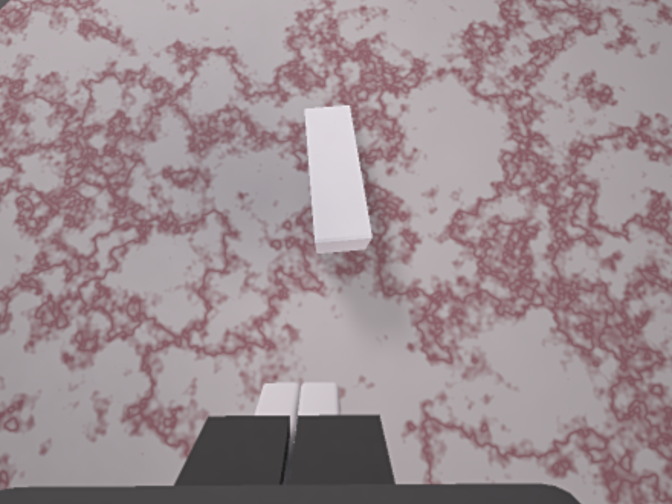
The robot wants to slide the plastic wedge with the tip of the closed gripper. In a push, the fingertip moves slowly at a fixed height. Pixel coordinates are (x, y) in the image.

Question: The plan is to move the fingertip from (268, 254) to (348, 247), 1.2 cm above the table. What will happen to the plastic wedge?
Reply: It slides, and turns counterclockwise by about 40° (seen from above).

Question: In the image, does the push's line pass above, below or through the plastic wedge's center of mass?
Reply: Below it

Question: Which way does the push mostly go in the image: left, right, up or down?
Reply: right
